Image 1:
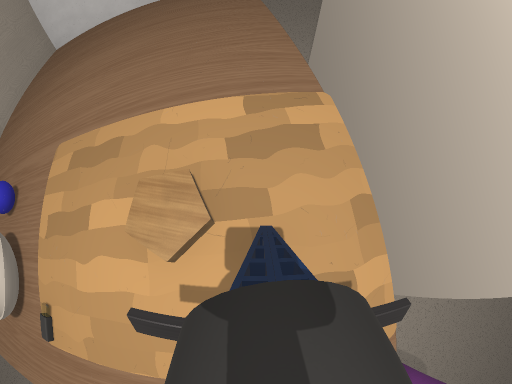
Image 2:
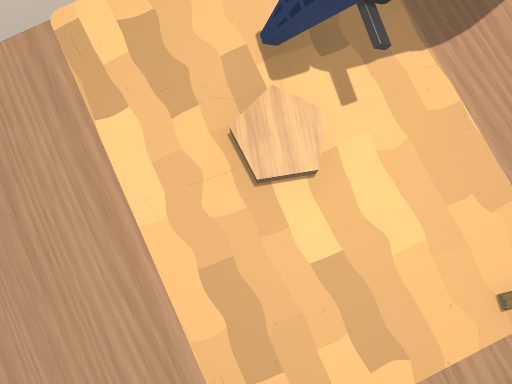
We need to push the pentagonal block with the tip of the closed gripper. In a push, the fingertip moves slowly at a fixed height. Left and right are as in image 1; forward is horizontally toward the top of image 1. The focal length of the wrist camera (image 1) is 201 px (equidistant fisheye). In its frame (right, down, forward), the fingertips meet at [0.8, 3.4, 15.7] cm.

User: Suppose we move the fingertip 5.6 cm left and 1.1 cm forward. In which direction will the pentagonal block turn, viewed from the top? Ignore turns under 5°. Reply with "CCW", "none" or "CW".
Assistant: none

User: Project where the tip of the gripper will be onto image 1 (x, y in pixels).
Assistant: [197, 219]

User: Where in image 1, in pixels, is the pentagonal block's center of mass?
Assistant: [167, 213]

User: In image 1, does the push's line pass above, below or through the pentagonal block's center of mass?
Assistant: Through it

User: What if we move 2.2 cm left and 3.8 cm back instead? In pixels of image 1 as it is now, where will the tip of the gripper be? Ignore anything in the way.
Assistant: [237, 283]

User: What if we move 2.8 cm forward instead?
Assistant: [265, 201]

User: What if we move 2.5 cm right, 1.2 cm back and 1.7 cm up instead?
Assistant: [302, 247]
